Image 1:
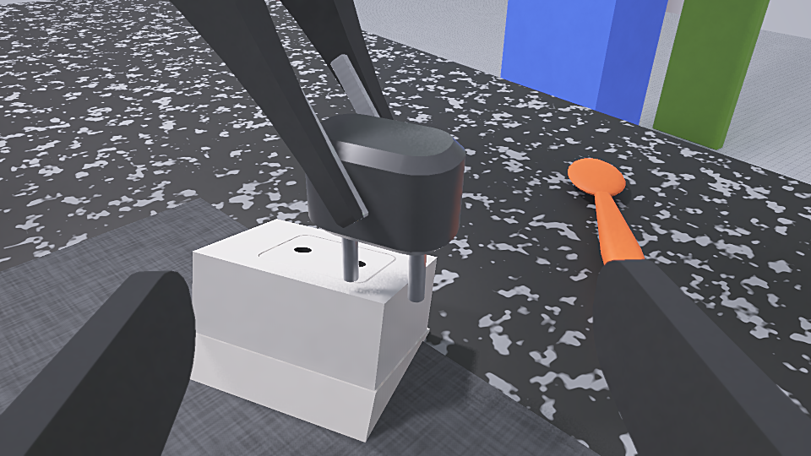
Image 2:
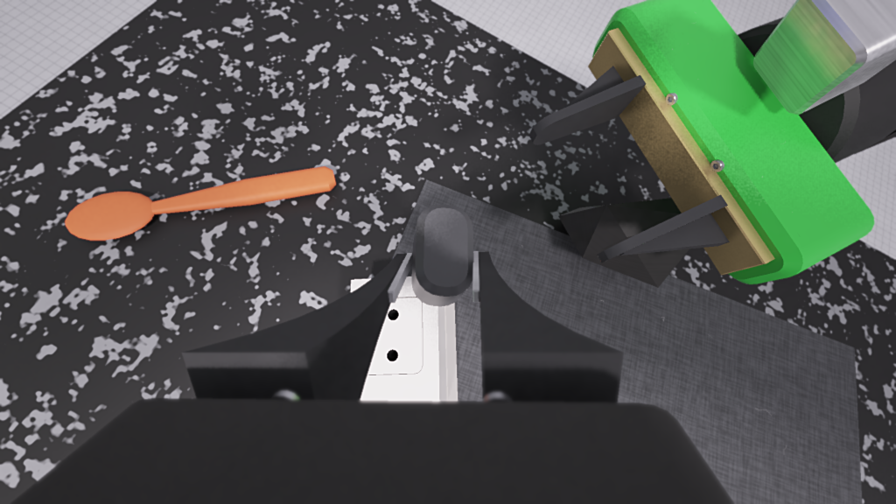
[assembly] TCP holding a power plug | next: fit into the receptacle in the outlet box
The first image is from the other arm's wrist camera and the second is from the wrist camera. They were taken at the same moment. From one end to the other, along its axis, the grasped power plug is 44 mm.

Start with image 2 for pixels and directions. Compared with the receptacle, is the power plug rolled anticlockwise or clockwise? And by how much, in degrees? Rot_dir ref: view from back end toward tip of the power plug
Clockwise, 2 degrees
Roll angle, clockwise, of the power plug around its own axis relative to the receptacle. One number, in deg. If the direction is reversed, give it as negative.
2
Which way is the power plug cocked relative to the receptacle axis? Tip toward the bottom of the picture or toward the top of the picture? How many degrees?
Down, 1 degree
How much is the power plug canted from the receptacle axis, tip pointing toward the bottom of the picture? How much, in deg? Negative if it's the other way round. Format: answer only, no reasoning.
1
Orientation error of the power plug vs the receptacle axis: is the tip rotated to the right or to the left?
Left
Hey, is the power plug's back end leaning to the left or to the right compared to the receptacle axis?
Right
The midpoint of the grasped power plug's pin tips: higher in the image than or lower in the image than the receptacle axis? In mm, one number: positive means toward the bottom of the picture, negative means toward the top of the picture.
-27
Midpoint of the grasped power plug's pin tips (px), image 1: (382, 288)
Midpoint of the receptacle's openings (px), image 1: (329, 256)
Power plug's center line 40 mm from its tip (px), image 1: (383, 148)
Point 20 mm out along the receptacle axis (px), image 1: (334, 194)
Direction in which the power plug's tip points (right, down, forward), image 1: [-0.02, 0.85, 0.53]
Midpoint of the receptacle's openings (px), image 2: (392, 334)
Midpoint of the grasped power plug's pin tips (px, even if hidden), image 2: (432, 276)
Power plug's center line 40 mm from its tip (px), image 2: (444, 249)
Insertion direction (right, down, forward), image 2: [0.12, 0.31, 0.94]
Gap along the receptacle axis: 3 mm
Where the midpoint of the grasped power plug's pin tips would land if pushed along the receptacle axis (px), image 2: (433, 278)
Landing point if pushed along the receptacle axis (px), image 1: (381, 299)
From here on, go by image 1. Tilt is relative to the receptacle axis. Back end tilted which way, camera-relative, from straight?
Toward the camera.
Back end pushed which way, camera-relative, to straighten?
Away from the camera.
